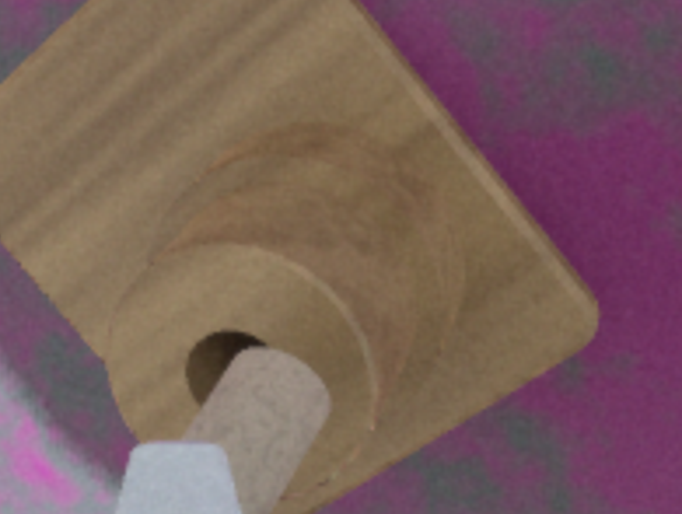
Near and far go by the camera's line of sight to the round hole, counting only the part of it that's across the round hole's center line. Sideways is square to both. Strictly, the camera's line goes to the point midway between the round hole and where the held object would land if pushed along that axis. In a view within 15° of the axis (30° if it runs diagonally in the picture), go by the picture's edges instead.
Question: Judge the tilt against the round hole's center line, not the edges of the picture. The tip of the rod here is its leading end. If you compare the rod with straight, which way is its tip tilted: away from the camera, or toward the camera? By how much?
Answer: Toward the camera, 22 degrees
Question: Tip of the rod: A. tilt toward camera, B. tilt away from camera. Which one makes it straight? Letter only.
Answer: B
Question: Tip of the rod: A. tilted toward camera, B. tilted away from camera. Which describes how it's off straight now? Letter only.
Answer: A
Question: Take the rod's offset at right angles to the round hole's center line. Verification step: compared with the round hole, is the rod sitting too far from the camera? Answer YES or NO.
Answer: NO
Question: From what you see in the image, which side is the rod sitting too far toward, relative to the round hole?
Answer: The right
